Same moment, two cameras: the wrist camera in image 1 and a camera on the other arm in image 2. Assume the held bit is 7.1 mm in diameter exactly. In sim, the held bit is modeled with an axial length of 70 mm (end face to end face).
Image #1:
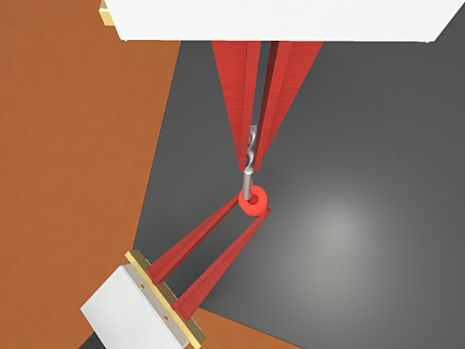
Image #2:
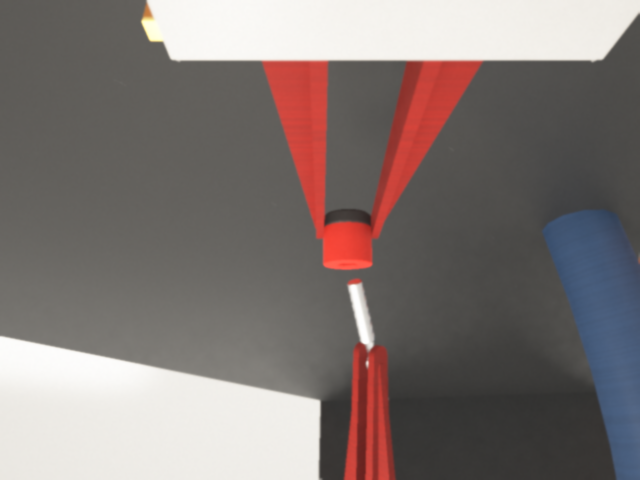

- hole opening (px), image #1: (252, 198)
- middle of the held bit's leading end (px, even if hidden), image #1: (246, 197)
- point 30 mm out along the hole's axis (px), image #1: (249, 191)
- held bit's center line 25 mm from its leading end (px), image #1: (248, 175)
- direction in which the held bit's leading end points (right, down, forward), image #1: [-0.01, 0.67, 0.74]
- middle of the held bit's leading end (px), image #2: (354, 281)
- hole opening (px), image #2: (347, 265)
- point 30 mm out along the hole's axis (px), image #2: (348, 327)
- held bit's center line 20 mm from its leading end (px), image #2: (363, 319)
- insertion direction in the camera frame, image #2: [0.00, -0.97, 0.23]
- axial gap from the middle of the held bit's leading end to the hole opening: 8.3 mm
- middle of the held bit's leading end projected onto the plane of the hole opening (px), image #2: (354, 264)
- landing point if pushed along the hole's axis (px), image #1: (247, 198)
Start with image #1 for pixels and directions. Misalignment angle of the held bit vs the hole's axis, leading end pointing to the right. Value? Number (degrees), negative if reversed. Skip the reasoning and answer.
-8
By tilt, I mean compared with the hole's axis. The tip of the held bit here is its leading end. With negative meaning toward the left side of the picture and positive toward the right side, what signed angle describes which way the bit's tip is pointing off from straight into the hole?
-8°
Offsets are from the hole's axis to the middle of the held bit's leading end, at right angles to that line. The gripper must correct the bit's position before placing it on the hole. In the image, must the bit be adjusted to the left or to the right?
To the right
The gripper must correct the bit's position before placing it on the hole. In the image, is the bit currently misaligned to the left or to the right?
To the left
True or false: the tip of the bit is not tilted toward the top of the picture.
True
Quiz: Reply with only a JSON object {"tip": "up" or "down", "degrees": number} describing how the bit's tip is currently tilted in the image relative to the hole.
{"tip": "down", "degrees": 27}
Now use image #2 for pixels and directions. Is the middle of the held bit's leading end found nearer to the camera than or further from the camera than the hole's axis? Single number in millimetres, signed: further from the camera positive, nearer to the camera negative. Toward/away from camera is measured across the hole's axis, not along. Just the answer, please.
-2.7
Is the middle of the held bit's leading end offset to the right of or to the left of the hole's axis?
right
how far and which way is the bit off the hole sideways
3.0 mm right
